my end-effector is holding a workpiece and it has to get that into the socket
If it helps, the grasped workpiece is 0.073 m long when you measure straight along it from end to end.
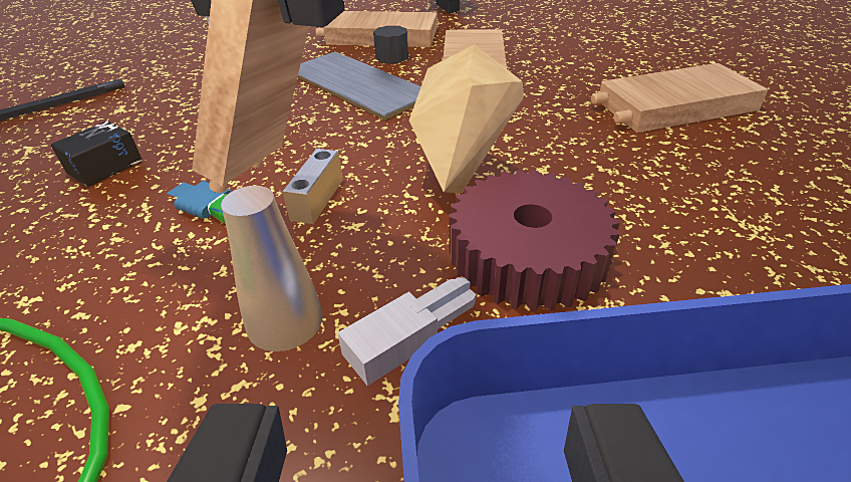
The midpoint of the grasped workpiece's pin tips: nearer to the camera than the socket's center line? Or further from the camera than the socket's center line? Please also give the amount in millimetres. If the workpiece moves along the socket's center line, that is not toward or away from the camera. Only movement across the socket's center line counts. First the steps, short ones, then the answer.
Tip at x=236, y=176, socket at x=311, y=169
Gap along the axis ≈ 8.8 mm
Pushed straight in, it lands at x=243, y=197
Its miss has a component of 13.9 px nearer to the camera
Scale that way ≈ 1.54 px/mm
Offset = 13.9 / 1.54 = 9.0 mm
Answer: nearer, 9.0 mm

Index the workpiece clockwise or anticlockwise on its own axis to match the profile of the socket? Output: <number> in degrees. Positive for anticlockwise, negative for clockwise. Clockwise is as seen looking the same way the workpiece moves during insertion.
5

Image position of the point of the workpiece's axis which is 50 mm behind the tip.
x=263, y=29

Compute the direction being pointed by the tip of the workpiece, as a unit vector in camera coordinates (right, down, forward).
[-0.36, 0.73, 0.59]

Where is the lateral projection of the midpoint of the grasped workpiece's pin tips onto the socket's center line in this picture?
x=307, y=148
